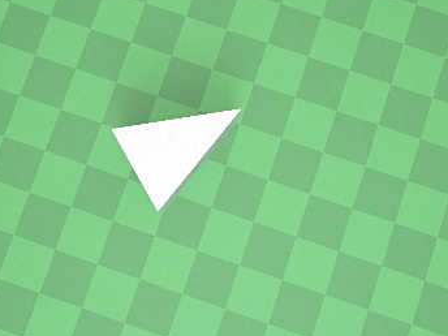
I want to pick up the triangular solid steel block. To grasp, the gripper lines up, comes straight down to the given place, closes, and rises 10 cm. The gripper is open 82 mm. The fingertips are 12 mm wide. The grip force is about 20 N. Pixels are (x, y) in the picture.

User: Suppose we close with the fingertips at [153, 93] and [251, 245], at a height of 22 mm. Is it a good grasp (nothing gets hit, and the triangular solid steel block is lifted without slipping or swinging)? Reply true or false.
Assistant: true
